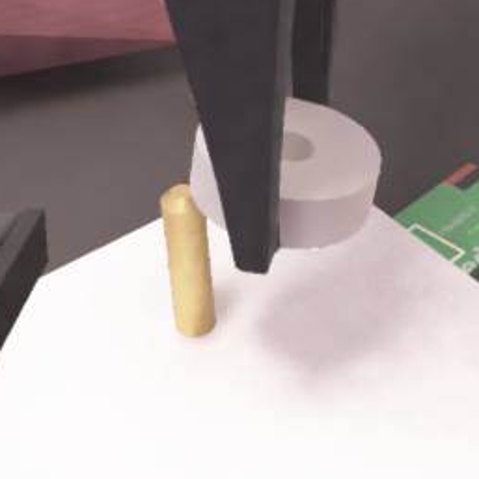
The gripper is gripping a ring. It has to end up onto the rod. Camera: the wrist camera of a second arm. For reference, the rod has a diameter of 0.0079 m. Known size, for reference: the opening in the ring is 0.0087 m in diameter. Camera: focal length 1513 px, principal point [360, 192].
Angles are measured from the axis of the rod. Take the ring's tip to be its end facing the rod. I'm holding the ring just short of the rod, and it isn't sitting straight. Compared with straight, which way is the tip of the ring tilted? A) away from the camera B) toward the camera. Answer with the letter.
B
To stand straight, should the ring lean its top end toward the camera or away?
toward
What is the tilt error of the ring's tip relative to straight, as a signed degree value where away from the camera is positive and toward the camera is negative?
-3°
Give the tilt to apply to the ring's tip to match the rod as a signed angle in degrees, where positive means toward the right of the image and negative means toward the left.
+11°
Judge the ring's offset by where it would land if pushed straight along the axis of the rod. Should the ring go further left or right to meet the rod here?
left
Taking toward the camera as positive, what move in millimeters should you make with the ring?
-15.1 mm
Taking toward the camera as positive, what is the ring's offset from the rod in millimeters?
15.1 mm
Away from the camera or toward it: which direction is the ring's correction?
Away from the camera.
